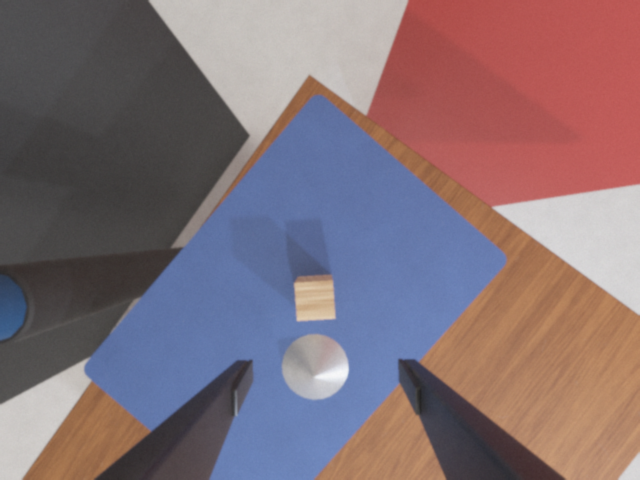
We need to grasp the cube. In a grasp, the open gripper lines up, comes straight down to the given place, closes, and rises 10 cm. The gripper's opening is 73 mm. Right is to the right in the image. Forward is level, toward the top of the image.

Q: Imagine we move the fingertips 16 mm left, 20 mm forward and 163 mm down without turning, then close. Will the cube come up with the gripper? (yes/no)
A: yes
